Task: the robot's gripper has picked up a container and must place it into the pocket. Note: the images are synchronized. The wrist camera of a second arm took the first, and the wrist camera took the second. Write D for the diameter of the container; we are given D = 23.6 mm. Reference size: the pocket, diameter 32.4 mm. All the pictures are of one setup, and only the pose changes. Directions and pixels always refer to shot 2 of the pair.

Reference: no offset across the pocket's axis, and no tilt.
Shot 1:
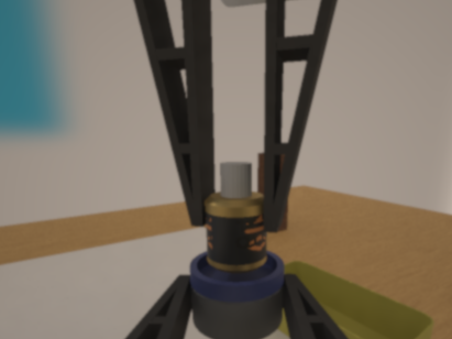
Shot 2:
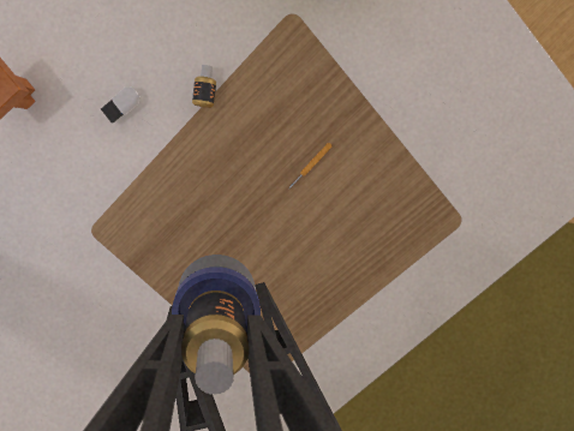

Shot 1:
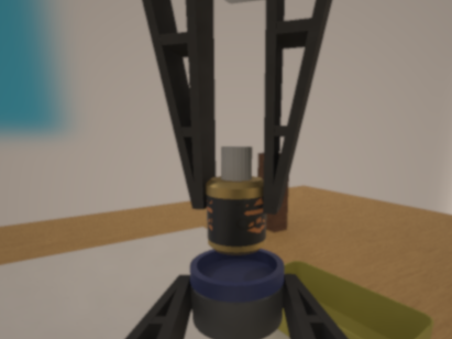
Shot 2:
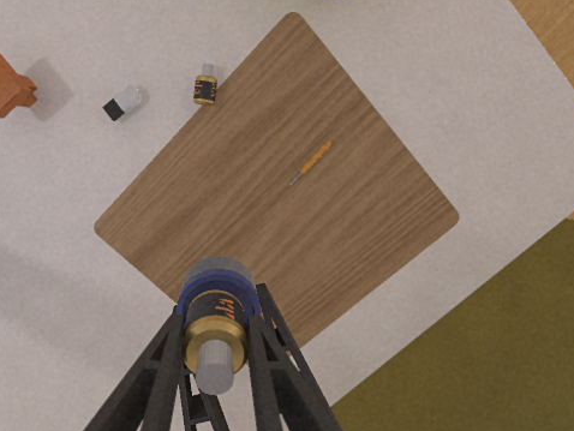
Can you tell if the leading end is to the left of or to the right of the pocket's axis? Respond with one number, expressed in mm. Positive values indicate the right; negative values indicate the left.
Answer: -1
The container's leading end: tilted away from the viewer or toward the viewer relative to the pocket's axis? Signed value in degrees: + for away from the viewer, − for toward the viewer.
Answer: 0

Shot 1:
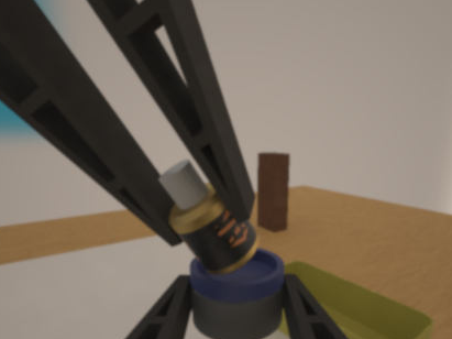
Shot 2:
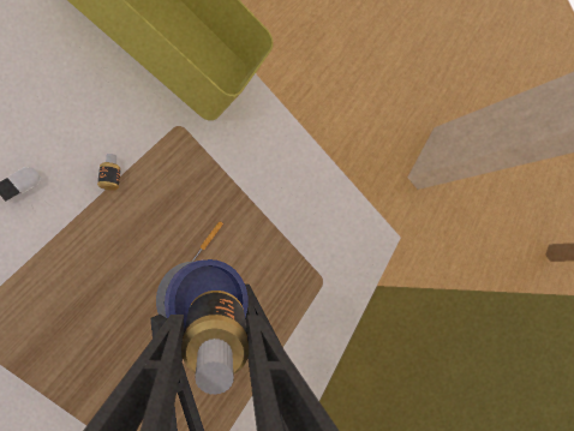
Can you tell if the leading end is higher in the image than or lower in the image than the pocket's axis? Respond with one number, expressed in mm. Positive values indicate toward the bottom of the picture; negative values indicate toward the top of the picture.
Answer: 4
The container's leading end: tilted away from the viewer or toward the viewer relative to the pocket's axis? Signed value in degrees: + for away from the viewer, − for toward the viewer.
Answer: 18

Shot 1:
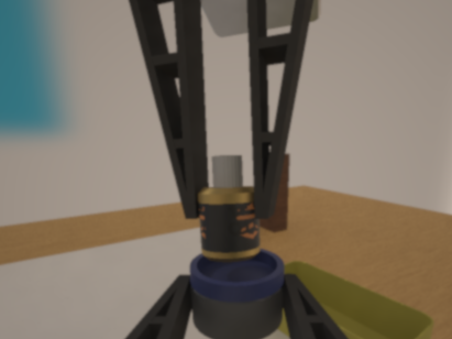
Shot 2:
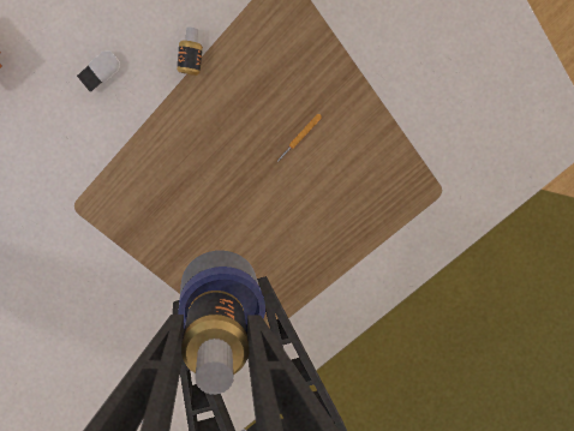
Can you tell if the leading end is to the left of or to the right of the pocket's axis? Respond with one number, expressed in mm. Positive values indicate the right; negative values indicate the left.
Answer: -3
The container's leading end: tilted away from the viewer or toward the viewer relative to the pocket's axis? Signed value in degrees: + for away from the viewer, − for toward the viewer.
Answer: 7

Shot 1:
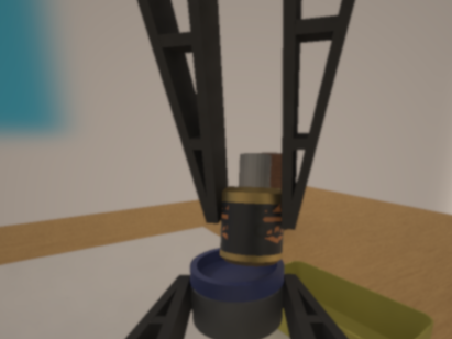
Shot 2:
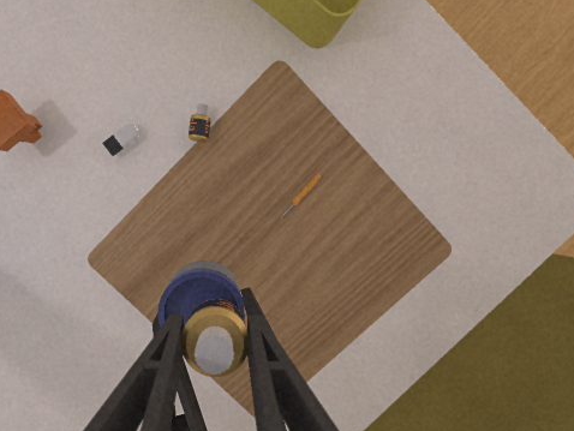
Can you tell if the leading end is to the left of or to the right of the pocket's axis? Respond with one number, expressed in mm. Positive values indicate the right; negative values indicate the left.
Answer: 7
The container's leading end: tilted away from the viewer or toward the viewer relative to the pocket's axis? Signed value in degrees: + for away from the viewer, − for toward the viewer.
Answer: 11
